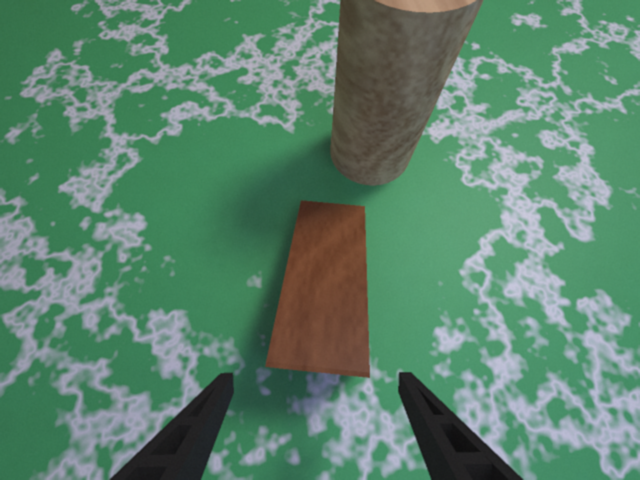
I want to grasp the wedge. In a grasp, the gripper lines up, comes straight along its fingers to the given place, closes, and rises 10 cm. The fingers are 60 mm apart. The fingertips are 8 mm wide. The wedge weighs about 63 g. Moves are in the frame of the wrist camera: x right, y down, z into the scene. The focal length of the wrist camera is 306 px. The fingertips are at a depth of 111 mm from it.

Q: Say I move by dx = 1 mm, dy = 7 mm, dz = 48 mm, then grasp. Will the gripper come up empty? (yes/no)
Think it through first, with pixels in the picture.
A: Open fingertips: [262, 353] and [377, 352]
Their height above the table: 10 mm
Way in: clear.
The fingers overlap it by 28 mm from their tips.
Width at the pads: 42 mm
Once gripped, the pads press on it head-on.
Weight: about 63 g
Center of mass: [323, 298]
The pads can hold that.
Answer: no

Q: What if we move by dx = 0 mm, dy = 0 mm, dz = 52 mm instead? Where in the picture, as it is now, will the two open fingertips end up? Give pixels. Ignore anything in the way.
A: [261, 337] and [373, 336]

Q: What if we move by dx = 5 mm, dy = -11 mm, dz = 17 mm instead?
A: [257, 336] and [400, 336]
